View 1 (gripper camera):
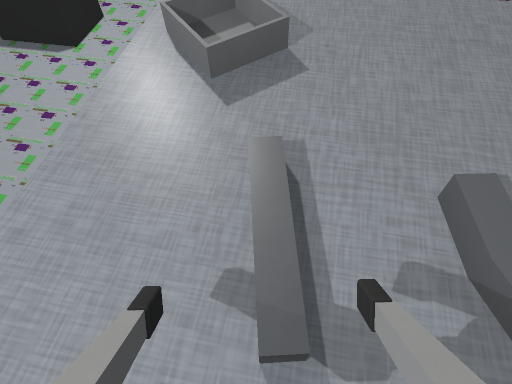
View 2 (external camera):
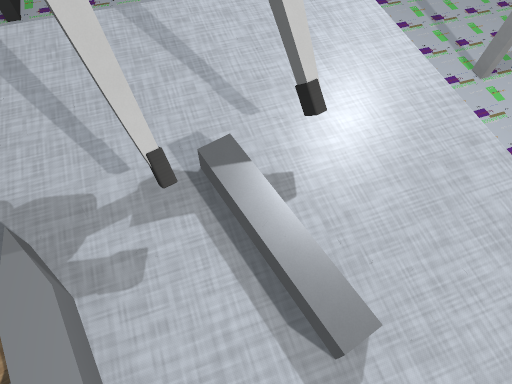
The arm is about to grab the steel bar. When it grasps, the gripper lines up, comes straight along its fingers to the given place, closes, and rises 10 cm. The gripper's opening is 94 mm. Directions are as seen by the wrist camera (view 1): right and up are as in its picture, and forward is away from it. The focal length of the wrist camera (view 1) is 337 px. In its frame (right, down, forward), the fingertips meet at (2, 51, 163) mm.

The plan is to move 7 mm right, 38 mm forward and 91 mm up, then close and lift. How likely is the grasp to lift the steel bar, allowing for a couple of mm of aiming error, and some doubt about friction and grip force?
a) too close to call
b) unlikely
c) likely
b
